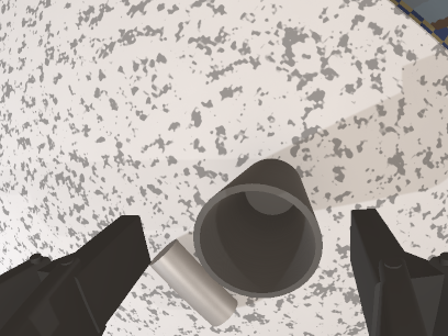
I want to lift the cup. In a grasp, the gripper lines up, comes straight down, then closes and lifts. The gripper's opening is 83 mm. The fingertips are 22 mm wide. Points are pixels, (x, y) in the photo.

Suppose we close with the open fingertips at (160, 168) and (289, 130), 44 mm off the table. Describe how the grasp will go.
A finger catches its edge, and pushes it aside.
